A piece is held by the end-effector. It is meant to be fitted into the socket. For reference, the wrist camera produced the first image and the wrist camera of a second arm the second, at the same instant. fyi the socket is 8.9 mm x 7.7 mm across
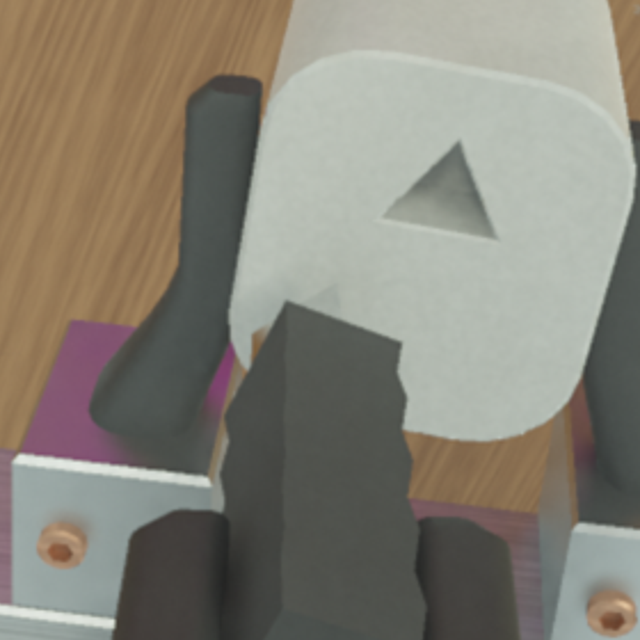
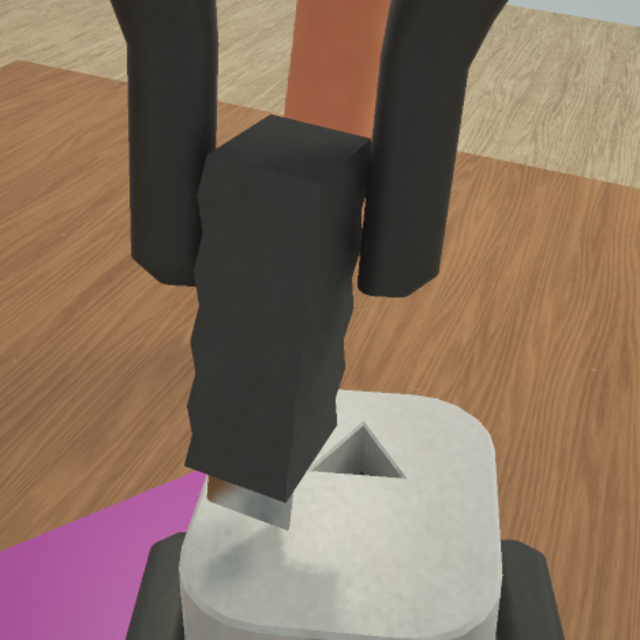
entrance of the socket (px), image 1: [444, 202]
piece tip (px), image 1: [311, 325]
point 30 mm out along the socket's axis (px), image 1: [432, 488]
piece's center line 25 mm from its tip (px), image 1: [313, 582]
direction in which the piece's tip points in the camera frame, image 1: [-0.02, -0.43, 0.90]
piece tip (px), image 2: [258, 500]
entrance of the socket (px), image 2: [358, 455]
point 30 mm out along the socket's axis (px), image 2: [365, 170]
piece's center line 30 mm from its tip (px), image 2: [289, 184]
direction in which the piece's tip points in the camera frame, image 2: [-0.11, 0.88, 0.45]
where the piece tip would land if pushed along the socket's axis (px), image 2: [259, 527]
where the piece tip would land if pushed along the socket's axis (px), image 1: [315, 300]
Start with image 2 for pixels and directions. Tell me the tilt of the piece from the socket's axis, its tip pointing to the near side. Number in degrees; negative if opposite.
0
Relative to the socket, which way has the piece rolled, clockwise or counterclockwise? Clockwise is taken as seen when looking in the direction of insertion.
clockwise
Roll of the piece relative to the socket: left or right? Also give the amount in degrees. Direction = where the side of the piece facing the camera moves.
left, 15°
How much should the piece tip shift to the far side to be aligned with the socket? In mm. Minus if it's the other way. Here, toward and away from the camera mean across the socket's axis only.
10
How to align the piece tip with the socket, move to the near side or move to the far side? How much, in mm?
far side, 10 mm
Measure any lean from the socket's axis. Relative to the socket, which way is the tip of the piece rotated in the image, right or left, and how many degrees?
Left, 6 degrees
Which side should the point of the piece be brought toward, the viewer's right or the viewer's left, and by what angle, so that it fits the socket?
The viewer's right, 6°
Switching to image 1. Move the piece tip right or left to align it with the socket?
right
